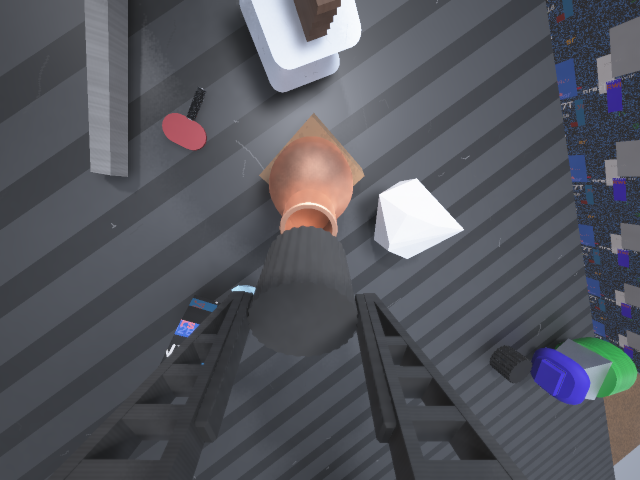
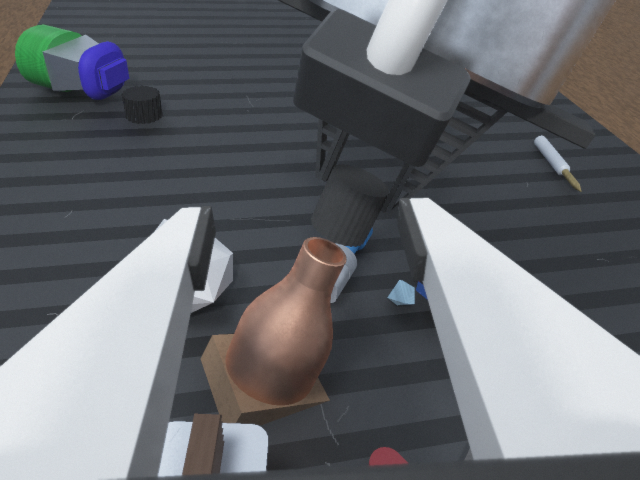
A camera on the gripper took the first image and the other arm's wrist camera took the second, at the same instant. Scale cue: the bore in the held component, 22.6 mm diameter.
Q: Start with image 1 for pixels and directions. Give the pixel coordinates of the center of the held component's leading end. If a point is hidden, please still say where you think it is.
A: [306, 260]

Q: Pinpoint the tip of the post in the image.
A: [308, 230]

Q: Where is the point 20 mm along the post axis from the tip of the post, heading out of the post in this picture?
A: [306, 264]

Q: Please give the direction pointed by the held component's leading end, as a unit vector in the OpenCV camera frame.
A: [-0.01, -0.50, 0.86]

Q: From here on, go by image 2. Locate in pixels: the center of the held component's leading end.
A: [338, 229]

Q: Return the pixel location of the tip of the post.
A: [325, 250]

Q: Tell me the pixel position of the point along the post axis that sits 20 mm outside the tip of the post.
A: [343, 213]

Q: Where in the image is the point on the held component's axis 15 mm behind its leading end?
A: [351, 201]

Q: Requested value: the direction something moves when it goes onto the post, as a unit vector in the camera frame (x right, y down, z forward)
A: [-0.37, 0.80, 0.48]

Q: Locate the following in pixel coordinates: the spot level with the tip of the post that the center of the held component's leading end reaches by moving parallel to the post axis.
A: [330, 245]

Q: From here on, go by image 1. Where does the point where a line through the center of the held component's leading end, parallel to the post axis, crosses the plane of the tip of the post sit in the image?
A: [307, 245]

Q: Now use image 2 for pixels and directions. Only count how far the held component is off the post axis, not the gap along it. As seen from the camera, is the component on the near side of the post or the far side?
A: far

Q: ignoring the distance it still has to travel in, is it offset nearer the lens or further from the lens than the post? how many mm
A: further from the lens, 6.4 mm

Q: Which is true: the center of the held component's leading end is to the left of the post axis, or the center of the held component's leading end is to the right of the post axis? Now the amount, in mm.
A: 0.9 mm right
